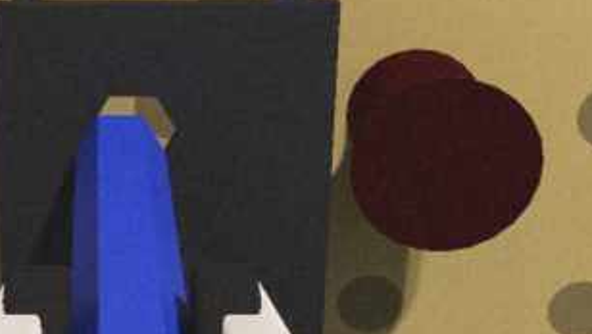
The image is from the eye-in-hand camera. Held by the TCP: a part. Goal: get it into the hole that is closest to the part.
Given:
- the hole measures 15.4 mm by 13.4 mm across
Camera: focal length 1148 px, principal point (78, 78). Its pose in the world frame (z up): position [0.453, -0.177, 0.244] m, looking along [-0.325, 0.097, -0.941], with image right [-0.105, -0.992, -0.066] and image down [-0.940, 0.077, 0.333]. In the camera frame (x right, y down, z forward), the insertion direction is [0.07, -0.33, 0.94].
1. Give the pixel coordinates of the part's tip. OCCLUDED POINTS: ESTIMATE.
(120, 148)
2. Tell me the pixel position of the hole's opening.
(132, 133)
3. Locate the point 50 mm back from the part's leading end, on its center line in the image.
(128, 298)
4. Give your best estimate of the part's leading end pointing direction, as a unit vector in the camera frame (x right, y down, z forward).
[0.01, -0.33, 0.94]
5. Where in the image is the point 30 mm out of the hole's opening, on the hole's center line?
(128, 210)
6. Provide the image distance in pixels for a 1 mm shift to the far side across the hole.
5.4
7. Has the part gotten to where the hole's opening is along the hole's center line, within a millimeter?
Yes
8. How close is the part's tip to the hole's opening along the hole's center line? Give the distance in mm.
0 mm
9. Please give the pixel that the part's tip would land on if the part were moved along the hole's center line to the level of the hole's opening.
(120, 147)
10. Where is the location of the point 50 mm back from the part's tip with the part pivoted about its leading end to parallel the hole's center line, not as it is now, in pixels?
(108, 298)
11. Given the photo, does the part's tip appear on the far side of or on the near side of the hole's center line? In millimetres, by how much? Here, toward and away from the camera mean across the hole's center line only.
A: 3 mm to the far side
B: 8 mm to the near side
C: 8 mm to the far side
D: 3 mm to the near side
A
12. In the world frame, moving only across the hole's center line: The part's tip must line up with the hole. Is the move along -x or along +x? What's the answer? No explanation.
+x
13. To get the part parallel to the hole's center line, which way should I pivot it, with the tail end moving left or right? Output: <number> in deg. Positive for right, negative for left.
-3
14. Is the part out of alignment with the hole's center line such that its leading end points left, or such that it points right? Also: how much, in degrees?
Left, 3°
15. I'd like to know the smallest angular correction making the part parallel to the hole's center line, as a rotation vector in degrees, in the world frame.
[-3, 0, 0]
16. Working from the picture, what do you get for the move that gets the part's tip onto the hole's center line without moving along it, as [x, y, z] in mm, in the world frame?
[2.5, -2.4, 0.0]
